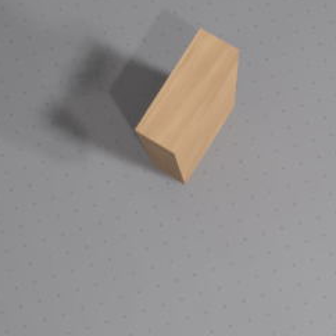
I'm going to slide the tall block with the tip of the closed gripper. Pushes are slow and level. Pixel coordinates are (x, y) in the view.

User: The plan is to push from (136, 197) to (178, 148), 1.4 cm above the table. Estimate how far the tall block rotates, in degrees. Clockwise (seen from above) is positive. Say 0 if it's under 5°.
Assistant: 0
